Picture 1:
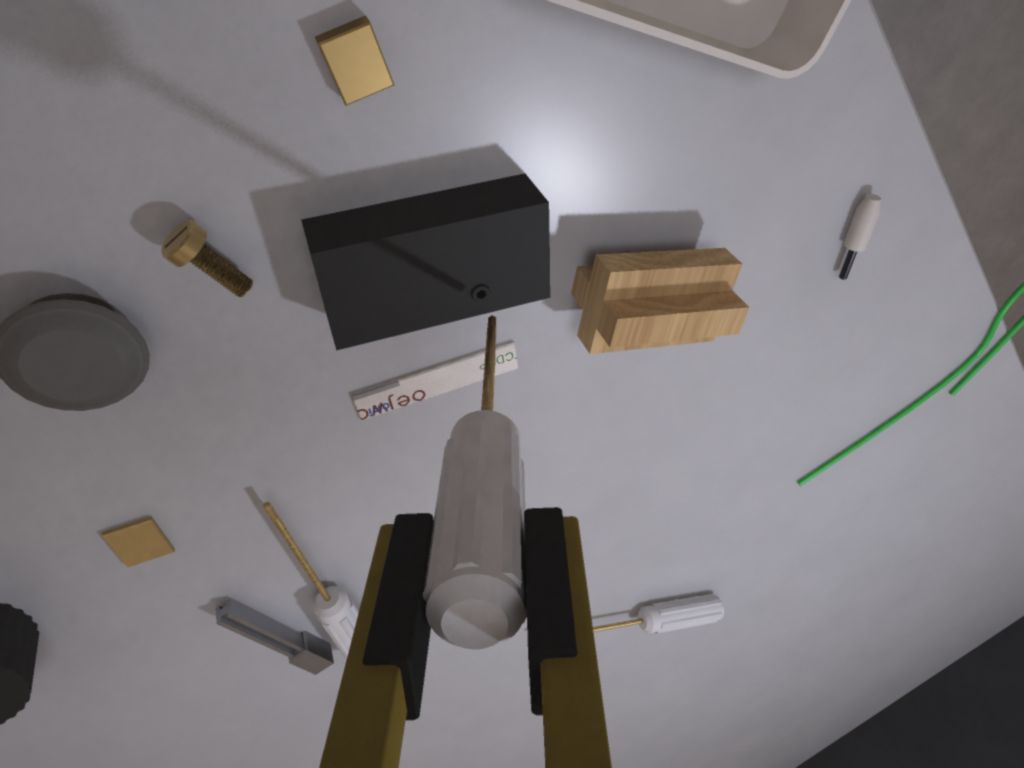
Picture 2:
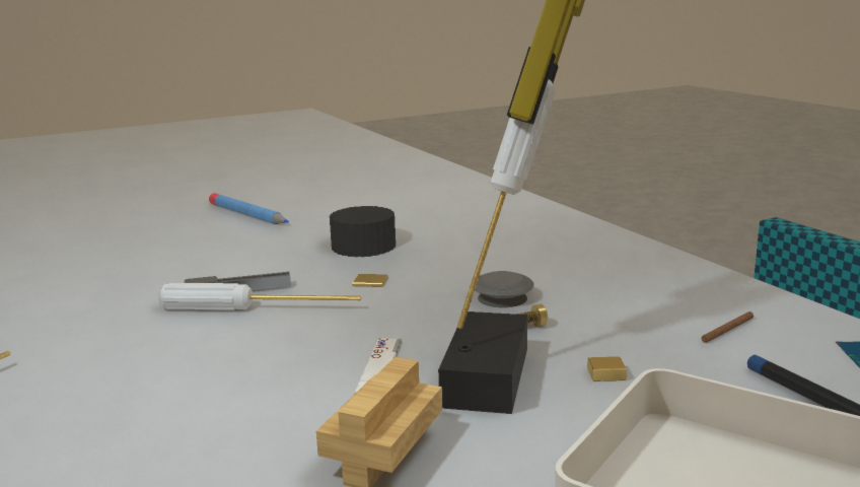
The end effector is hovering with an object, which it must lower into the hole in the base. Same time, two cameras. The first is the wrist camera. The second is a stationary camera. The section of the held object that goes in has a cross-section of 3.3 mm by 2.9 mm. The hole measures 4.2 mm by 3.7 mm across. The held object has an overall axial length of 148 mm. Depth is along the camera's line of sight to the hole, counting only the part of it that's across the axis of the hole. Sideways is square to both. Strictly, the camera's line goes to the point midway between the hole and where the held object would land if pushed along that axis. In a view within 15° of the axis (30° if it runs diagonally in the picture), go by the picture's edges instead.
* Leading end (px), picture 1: [492, 319]
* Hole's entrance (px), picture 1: [481, 294]
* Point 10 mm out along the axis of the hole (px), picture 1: [490, 309]
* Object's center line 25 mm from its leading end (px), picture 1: [490, 347]
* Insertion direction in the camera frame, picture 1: [-0.33, -0.62, 0.71]
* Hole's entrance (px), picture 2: [464, 347]
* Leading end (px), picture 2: [459, 328]
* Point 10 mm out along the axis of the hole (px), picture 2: [464, 331]
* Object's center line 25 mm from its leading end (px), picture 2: [472, 286]
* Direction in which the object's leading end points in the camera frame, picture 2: [-0.31, 0.95, 0.06]
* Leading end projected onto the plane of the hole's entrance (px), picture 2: [459, 347]
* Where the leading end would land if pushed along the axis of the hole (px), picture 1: [482, 301]

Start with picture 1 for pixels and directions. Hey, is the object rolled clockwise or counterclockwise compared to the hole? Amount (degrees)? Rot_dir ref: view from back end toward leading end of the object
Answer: Can't tell exactly from this view: probably between 18° clockwise and 14° counterclockwise. A closer look or another angle would help.

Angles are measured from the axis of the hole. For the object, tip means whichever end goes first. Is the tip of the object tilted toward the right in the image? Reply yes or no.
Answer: yes

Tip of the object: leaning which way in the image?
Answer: Right

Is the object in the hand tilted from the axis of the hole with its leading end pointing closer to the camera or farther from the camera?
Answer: Farther

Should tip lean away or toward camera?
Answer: toward

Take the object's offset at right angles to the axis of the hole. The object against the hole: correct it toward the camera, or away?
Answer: toward the camera
